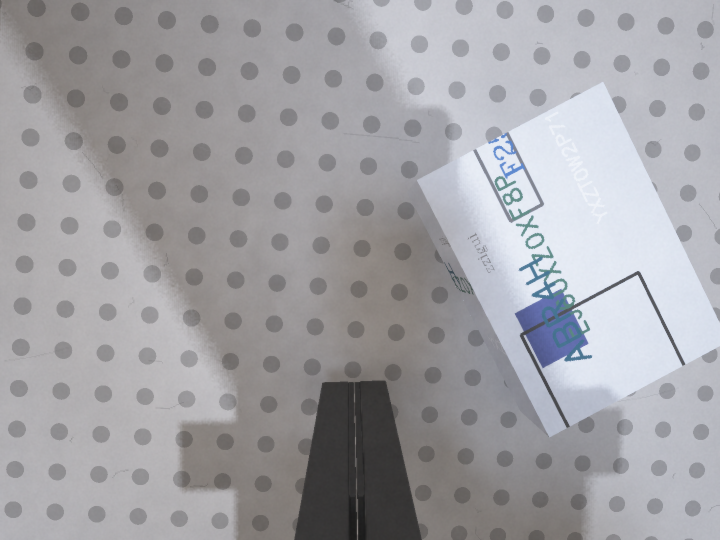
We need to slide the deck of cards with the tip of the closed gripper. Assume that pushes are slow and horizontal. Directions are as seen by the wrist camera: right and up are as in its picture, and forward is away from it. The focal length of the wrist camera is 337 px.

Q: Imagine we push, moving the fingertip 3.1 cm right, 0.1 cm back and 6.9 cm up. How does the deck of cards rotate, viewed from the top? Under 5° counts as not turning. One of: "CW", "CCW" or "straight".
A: CW
